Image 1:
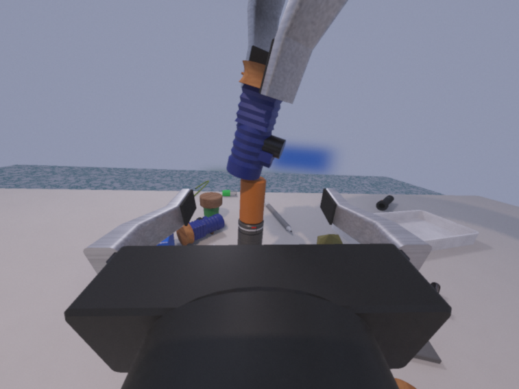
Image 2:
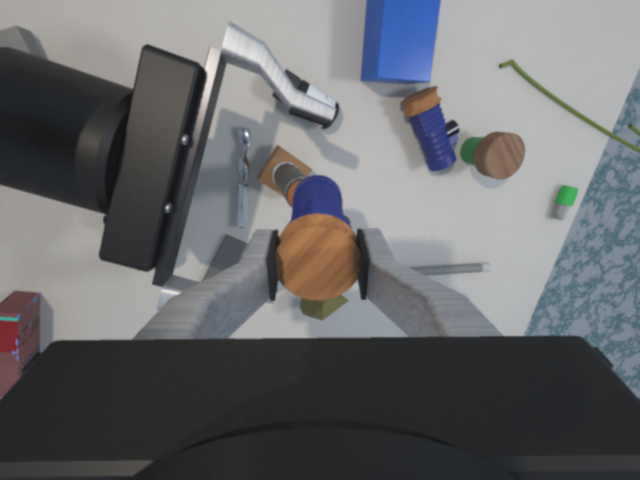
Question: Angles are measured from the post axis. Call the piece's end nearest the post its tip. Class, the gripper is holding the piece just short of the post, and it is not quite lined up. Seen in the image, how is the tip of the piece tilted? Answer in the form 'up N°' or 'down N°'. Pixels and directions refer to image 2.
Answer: up 8°
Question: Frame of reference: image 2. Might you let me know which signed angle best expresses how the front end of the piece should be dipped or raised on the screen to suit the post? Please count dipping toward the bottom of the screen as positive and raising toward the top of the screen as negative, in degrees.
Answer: +8°
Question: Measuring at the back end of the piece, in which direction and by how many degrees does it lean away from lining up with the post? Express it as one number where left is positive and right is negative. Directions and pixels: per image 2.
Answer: +13°
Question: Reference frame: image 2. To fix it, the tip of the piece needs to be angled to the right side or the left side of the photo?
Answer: It needs to be angled to the left side.
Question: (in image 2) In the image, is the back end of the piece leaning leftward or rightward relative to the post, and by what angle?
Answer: Leftward, 13°
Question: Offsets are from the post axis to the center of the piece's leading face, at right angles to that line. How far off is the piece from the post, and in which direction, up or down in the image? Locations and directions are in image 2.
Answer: 7.7 mm up
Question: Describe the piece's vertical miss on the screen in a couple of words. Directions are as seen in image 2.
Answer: Too far up
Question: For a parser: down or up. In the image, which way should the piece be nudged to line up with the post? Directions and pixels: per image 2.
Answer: down
